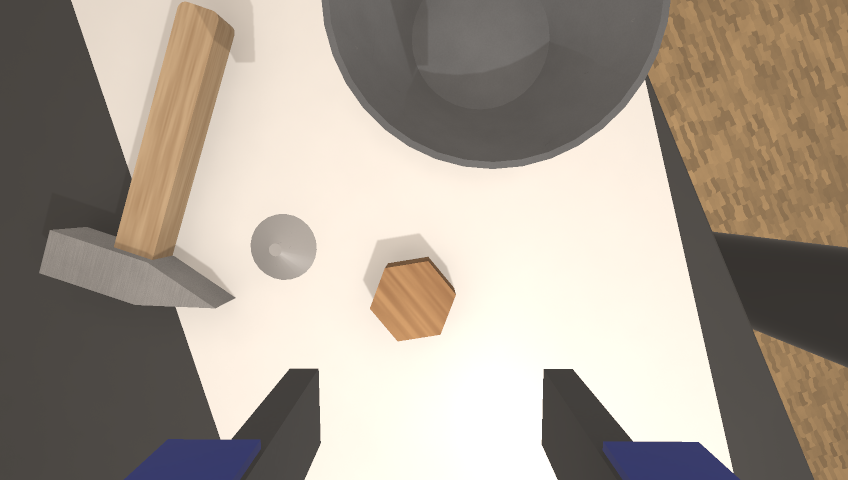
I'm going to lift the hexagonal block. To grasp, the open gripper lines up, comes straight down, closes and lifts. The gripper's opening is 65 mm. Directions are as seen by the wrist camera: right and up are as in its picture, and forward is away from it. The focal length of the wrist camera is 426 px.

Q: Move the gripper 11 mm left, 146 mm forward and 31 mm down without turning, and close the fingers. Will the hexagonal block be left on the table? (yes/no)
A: yes

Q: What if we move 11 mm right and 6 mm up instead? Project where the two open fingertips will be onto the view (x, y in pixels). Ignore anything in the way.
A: [357, 385] and [579, 386]

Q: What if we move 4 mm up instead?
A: [320, 393] and [541, 393]
